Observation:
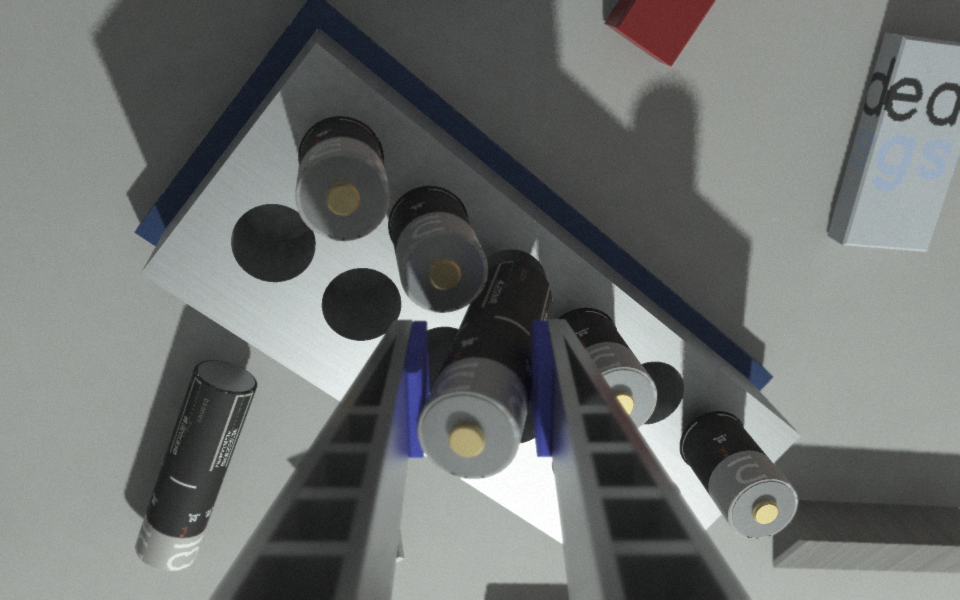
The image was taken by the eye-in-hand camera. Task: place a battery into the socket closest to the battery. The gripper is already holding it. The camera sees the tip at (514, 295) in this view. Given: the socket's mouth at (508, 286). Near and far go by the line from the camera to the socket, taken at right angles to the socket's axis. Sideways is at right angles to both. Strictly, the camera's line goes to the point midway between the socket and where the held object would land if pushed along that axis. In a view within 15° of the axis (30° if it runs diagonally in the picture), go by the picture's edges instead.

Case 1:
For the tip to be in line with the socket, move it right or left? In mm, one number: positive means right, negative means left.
-0.2
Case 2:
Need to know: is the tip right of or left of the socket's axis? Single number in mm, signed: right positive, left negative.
0.2
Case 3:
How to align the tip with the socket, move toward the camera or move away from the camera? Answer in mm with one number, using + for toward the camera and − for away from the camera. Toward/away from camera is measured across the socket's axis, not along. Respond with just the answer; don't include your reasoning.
-0.4
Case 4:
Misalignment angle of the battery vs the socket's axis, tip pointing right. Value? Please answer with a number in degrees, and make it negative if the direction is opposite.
17
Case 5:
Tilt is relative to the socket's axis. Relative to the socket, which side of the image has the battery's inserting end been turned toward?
Right
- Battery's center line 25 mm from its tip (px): (494, 355)
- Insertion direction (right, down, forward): [-0.15, -0.38, 0.91]
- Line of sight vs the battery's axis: 24°
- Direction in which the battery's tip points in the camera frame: [0.16, -0.39, 0.91]
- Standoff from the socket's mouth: 6.2 mm
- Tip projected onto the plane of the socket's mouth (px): (508, 283)
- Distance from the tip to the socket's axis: 0.4 mm
